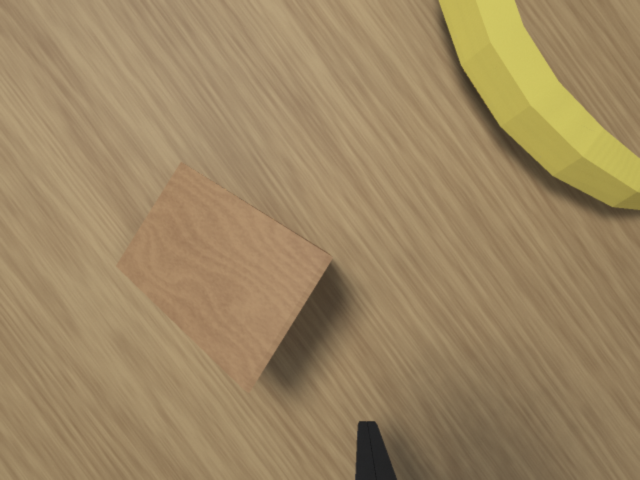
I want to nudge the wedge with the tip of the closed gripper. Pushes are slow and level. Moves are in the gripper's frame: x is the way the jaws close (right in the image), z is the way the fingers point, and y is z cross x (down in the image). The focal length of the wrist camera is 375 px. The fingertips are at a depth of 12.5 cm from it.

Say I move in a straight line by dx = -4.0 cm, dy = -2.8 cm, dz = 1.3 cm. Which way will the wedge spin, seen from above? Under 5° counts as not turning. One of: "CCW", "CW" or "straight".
CW

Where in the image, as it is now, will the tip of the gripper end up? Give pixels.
(248, 332)

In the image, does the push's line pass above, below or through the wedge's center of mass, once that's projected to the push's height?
Below it

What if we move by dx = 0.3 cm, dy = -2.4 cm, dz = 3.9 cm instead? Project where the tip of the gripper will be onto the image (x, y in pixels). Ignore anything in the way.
(365, 299)

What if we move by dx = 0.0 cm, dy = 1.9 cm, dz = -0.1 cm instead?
(362, 464)
